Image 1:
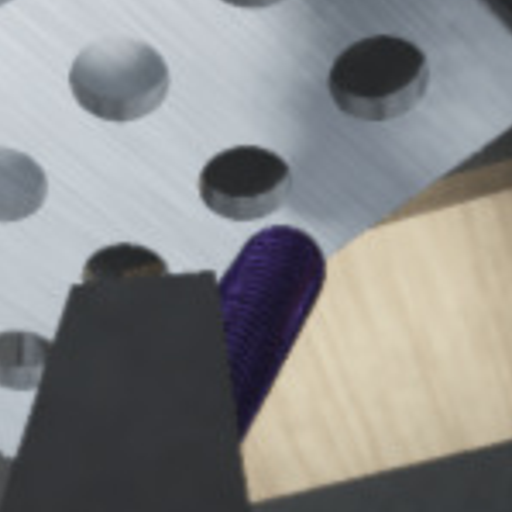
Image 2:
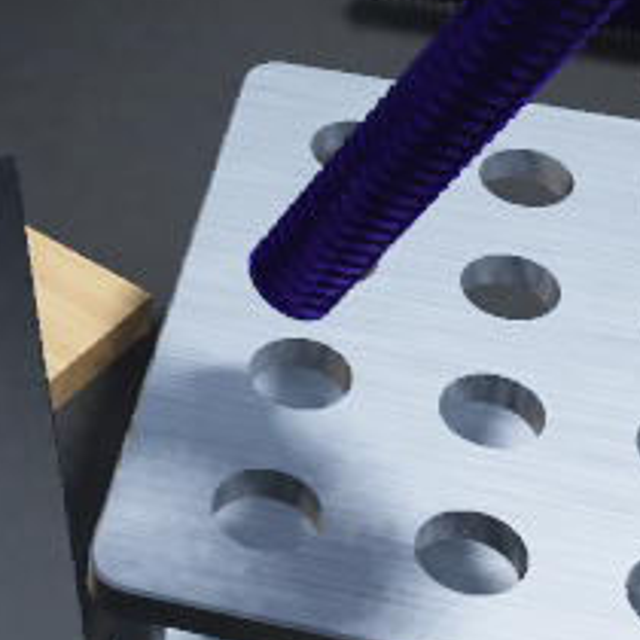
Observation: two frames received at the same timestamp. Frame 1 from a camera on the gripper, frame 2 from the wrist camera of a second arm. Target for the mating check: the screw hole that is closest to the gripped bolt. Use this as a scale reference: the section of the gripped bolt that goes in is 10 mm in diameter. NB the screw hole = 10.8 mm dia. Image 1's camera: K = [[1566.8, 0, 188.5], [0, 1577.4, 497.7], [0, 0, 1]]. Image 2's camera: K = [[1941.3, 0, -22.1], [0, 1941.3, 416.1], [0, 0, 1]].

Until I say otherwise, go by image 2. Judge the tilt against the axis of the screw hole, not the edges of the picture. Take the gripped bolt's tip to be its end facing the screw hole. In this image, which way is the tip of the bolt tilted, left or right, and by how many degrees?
Left, 25 degrees
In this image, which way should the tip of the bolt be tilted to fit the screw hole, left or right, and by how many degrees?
Right, 25 degrees
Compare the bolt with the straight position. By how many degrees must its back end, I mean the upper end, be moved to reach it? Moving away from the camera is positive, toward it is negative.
+4°
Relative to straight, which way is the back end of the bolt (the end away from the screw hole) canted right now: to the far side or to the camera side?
Camera side
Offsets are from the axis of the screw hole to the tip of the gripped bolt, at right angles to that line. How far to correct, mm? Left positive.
-2.5 mm
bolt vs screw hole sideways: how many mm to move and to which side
2.5 mm, right
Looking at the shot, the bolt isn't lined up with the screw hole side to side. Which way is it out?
Left
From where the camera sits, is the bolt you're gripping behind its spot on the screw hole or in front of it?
In front
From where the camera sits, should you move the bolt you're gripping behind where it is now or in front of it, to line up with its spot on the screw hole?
Behind
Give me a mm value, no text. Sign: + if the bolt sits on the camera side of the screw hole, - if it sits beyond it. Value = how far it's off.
2.6
